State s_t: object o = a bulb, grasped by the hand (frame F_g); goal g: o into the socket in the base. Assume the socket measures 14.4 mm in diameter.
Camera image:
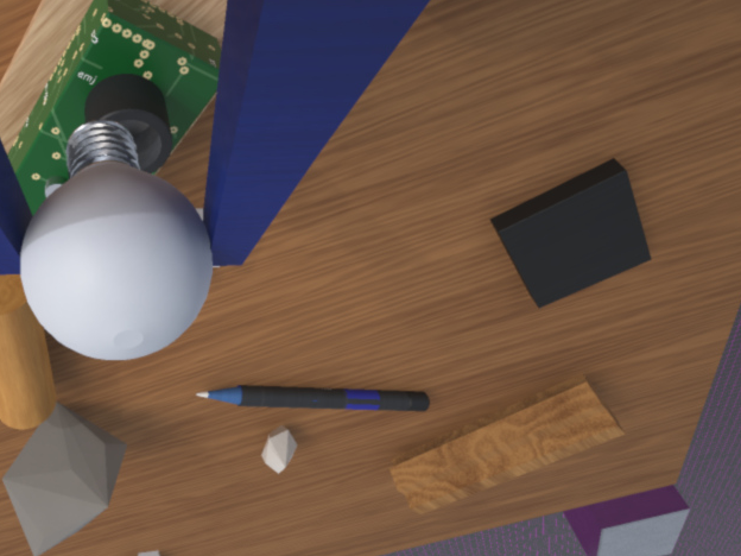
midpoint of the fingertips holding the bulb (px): (119, 244)
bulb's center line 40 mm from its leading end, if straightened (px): (108, 302)
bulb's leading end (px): (100, 146)
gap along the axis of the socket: 11.0 mm
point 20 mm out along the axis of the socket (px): (135, 207)
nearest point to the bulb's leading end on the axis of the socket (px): (132, 178)
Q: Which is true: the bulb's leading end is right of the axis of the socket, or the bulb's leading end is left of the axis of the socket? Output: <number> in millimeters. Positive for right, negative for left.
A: -6.0
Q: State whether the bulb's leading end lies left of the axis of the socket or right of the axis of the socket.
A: left
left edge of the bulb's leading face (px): (67, 150)
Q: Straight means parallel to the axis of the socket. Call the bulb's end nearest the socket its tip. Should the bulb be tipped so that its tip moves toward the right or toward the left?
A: Its tip should move toward the right.
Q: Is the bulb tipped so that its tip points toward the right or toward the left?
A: Its tip points toward the left.
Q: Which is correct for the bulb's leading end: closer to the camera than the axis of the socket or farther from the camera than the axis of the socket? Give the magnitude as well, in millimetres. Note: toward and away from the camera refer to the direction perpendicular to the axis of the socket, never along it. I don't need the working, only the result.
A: closer, 8.9 mm
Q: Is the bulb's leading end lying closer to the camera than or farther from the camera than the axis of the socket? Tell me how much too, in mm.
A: closer, 8.9 mm
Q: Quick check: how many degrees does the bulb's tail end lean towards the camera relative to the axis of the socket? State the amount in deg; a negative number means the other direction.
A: 0.4
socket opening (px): (129, 146)
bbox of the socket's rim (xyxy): [97, 120, 161, 171]
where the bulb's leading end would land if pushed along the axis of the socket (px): (99, 115)
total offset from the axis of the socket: 10.8 mm
